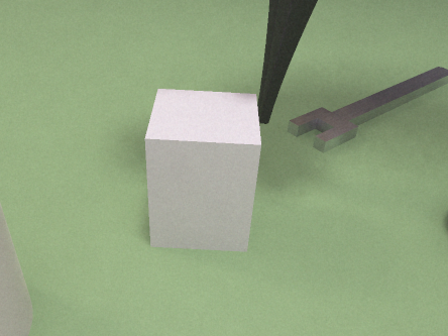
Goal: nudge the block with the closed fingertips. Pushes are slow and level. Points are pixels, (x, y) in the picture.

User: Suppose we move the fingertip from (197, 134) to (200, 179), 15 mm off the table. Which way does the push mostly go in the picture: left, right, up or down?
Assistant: down

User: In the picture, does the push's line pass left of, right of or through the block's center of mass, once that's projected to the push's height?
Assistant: Through it

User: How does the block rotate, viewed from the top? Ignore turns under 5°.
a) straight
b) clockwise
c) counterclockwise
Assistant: a
